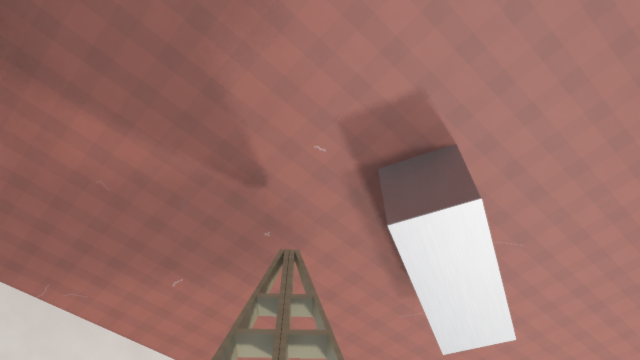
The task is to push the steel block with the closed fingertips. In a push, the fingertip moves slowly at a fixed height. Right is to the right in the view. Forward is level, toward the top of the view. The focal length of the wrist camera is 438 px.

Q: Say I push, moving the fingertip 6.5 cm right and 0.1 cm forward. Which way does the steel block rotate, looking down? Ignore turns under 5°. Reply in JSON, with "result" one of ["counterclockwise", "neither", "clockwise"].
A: {"result": "clockwise"}

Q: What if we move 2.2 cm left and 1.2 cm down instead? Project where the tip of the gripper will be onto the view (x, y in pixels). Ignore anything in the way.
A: (235, 230)
